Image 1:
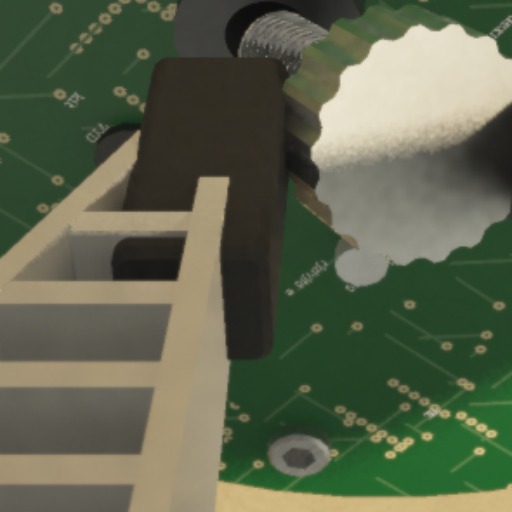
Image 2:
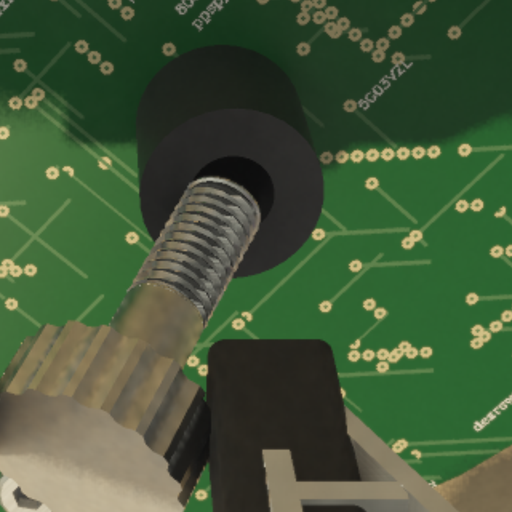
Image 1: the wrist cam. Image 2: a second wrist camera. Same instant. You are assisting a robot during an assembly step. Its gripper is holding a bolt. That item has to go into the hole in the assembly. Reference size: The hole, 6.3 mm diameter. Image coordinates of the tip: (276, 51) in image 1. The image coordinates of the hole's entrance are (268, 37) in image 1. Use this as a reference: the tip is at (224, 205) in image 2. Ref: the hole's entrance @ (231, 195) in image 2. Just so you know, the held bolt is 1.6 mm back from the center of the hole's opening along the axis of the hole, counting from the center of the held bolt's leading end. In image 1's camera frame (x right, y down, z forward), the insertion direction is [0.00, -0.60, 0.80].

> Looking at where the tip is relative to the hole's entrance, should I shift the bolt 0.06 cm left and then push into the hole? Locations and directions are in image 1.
No. Tilt the bolt's tail end 21.5° left and 26.0° to the far side, pivoting on its tip. Then make that move, and guide it straight in.
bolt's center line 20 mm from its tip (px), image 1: (393, 124)
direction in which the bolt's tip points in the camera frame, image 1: [-0.41, -0.22, 0.88]
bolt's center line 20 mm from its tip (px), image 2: (110, 409)
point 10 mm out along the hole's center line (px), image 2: (242, 254)
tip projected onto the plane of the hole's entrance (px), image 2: (222, 195)
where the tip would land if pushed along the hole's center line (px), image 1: (278, 37)
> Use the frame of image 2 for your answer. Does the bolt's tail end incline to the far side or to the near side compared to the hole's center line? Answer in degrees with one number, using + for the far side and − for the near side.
18.0
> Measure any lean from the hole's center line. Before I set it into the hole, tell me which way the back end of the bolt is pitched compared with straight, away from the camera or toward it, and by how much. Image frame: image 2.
Away from the camera by 18.0°
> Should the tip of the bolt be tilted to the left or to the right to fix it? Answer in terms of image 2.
The tip should be tilted to the left.
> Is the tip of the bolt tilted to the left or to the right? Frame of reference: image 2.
The tip is tilted to the right.
